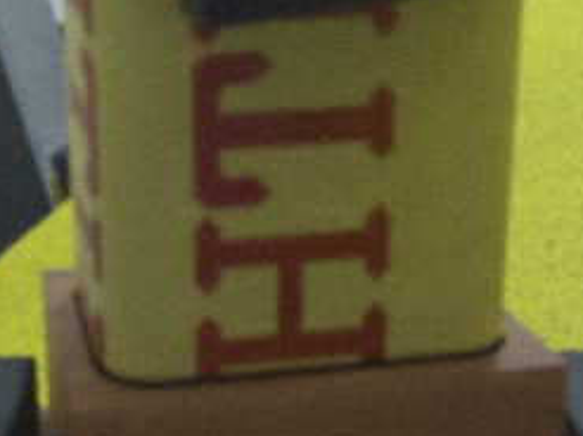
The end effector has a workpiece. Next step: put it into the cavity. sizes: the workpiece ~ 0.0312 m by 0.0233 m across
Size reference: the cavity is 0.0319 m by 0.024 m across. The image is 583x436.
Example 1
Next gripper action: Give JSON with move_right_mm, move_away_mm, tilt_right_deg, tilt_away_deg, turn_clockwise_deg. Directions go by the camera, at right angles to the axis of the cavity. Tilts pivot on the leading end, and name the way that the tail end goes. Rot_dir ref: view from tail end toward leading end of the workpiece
{"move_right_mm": 0.0, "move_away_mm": 0.0, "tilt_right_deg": 0, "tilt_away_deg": 0, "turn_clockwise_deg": 0}

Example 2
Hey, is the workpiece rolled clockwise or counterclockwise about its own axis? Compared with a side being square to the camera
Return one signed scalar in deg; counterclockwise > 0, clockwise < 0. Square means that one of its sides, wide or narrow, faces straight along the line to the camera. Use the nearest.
+15.0

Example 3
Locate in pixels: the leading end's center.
[277, 310]

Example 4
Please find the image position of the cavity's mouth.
[277, 311]

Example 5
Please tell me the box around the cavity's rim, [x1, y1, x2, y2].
[66, 248, 528, 395]

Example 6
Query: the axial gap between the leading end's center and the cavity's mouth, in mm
0.2 mm

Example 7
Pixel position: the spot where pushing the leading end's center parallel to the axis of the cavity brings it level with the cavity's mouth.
[277, 311]

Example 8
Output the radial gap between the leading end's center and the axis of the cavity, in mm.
0.0 mm
